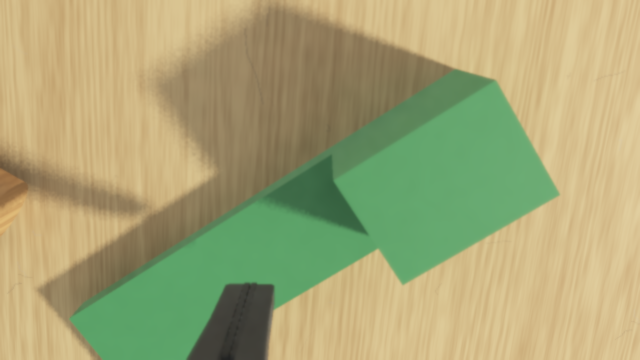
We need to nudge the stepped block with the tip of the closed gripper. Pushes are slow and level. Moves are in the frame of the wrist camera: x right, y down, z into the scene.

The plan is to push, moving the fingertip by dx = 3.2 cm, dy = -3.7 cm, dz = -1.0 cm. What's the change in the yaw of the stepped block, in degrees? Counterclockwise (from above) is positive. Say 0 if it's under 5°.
-6

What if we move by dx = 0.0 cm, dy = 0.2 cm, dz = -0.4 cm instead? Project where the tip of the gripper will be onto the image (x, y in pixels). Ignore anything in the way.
[248, 301]

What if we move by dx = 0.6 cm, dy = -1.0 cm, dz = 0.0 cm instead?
[276, 252]
